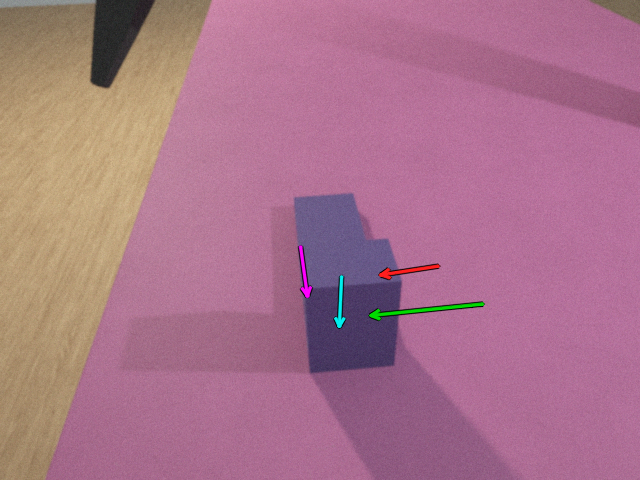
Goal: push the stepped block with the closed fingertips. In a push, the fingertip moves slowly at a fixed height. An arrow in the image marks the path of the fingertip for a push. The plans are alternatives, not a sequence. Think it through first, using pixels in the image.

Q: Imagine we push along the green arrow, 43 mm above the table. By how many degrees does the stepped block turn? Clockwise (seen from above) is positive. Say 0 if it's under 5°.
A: Center of mass: (340, 279)
Path: (482, 304) to (370, 315)
Looking along the push, its line passes 54 mm left of the center of mass.
Pushing on the left turns it clockwise.
Answer: 12

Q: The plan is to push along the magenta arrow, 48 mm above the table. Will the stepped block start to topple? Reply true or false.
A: Center of mass: (340, 279)
Path: (300, 246) to (307, 295)
The push is 48 mm up, and the edge of the base is 54 mm past the center of mass.
Tipping takes table friction over about 1.1, and most tables have less.
Answer: false
